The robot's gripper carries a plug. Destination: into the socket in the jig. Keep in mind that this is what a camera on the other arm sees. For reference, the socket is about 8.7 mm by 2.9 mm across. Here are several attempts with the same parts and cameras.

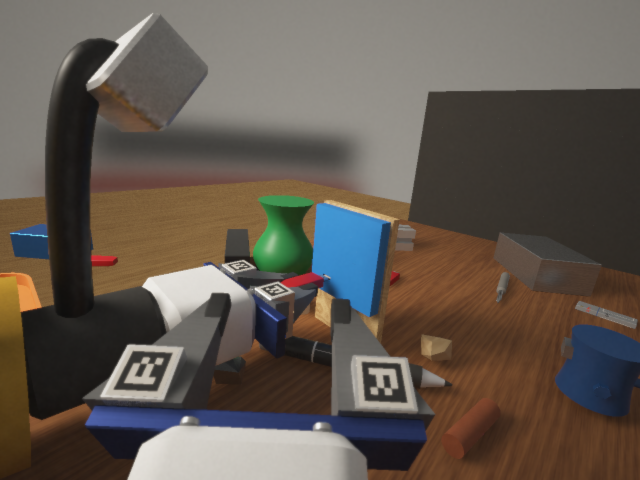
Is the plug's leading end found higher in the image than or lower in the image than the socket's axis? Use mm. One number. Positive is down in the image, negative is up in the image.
0.0
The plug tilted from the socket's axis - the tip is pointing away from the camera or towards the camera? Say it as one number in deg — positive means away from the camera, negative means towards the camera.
0
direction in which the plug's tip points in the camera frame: [0.75, -0.15, 0.65]

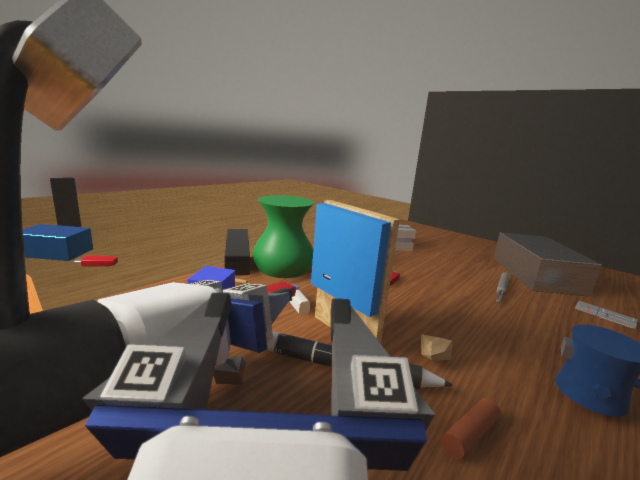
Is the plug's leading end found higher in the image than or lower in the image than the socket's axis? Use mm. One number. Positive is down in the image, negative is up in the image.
+0.4
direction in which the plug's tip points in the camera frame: [0.63, -0.11, 0.77]

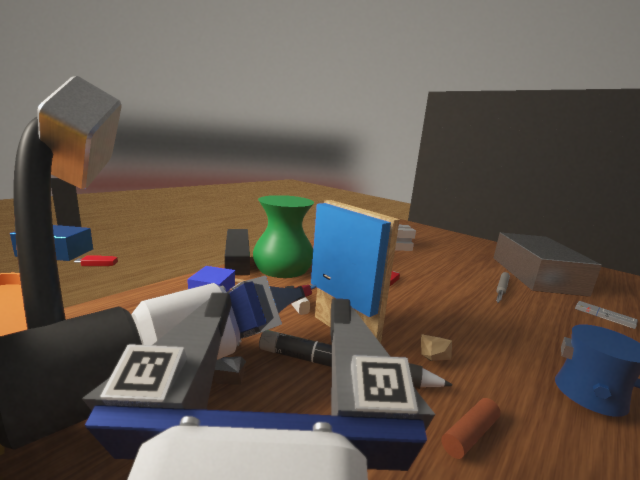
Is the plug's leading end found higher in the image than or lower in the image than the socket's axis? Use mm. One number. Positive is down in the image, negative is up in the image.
+4.0
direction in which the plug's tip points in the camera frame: [0.75, -0.25, 0.61]

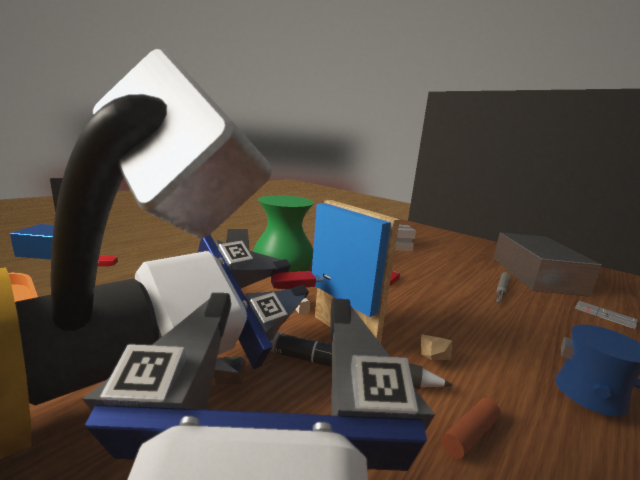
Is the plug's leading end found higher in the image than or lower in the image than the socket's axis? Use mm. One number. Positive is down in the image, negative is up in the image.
0.0
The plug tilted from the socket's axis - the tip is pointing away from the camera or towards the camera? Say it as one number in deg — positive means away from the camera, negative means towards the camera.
-19
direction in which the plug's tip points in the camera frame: [0.94, -0.03, 0.34]

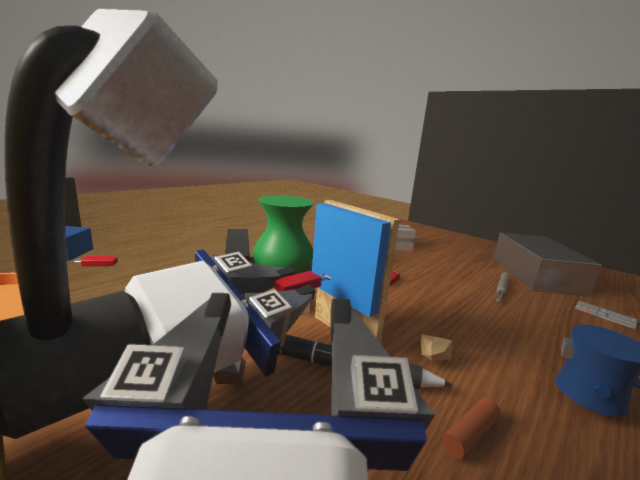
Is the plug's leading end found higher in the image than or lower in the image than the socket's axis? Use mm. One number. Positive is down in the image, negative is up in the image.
-0.9
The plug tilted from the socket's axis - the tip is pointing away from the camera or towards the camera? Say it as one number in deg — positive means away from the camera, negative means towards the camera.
-2
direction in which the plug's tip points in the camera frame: [0.78, -0.14, 0.62]

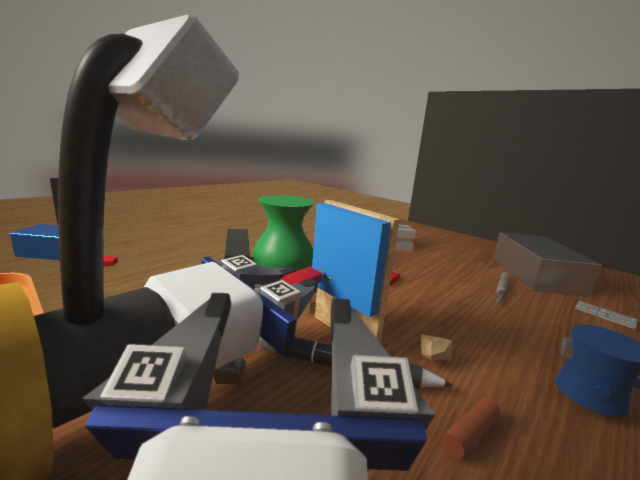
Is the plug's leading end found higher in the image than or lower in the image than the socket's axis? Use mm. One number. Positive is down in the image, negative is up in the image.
-4.7
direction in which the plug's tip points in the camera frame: [0.73, -0.21, 0.65]

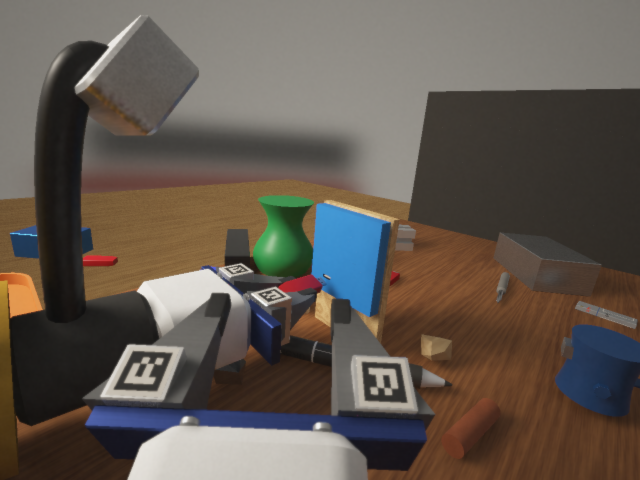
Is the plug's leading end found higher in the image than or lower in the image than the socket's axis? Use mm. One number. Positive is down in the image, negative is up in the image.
+2.3
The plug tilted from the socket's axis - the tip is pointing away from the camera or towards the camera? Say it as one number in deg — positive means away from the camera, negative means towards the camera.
+1
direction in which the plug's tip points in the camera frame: [0.73, -0.15, 0.67]

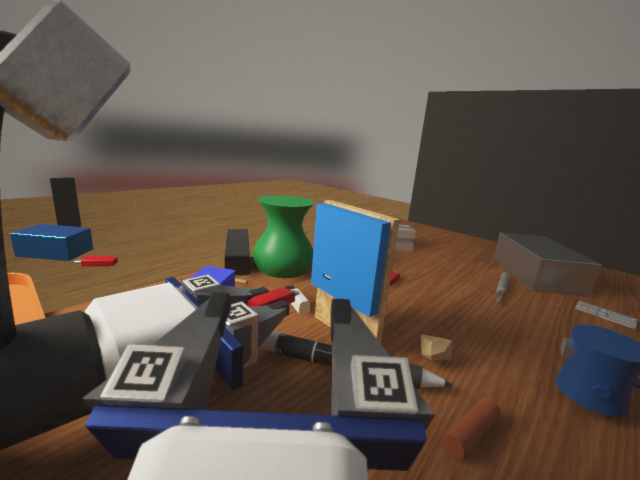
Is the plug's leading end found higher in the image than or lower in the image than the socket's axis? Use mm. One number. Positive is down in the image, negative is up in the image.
+4.0
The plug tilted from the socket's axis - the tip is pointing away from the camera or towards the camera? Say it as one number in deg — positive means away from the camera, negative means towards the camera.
+8
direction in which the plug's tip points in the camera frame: [0.65, -0.14, 0.75]
